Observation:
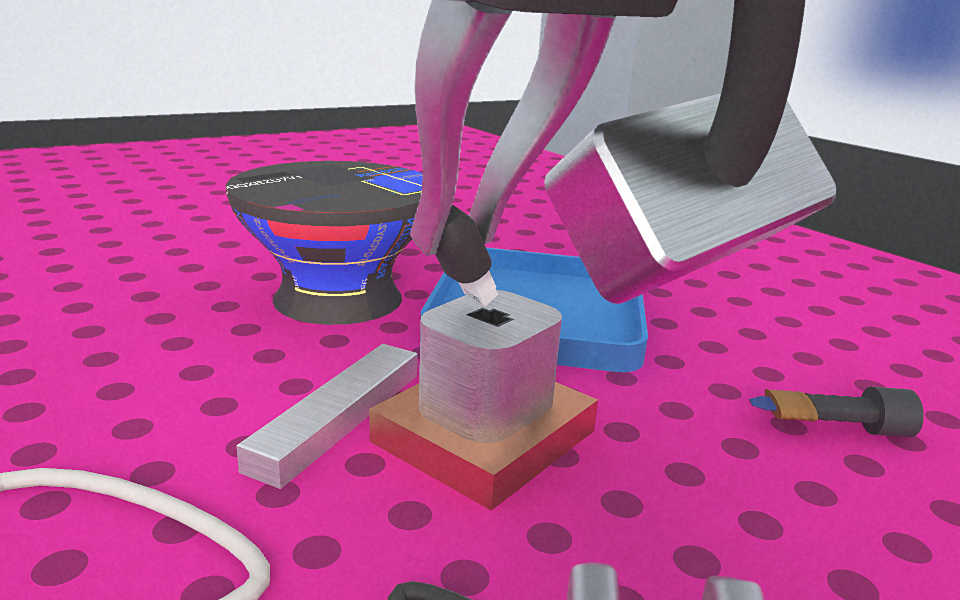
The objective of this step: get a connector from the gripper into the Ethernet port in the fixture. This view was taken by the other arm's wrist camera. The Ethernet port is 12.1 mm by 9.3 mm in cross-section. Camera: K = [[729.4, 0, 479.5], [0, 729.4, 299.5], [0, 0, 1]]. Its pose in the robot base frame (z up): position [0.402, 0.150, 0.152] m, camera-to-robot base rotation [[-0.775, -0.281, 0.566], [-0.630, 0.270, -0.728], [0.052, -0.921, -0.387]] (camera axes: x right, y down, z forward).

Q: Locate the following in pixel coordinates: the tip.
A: (481,294)
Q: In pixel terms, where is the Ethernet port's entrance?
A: (489,317)
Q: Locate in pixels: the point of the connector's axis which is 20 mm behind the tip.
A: (462,256)
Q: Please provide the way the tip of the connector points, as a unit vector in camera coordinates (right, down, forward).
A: [0.31, 0.64, 0.70]
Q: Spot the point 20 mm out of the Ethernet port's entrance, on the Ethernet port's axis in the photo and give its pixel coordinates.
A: (493,262)
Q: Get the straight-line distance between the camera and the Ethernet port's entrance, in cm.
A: 25.3 cm
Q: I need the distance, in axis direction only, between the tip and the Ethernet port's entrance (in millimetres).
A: 4.4 mm
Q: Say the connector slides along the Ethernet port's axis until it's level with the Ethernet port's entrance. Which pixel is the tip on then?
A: (480,305)
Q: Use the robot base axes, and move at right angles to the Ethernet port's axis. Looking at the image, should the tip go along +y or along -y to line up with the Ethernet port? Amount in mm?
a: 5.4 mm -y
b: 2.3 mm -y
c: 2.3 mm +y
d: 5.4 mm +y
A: d
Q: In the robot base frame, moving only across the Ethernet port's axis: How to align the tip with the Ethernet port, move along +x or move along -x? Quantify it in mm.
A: -x, 8.5 mm
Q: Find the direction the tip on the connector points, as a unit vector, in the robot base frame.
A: [-0.02, -0.53, -0.85]
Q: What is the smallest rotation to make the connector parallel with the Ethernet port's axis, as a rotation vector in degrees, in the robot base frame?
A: [32, -1, 0]
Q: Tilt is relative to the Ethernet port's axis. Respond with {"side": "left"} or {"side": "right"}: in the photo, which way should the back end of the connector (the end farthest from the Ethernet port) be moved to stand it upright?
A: {"side": "right"}
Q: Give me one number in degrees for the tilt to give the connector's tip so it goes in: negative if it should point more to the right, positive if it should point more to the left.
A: +20°
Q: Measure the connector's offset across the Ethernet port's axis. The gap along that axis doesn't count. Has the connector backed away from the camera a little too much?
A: Yes
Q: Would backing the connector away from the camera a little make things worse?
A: Yes
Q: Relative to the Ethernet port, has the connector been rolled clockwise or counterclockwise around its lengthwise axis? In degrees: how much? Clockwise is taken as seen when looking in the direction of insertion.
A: Clockwise, 12°
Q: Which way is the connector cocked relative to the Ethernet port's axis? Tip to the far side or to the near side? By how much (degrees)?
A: Far side, 26°
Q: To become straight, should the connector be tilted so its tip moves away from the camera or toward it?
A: It should be tilted so its tip moves toward the camera.
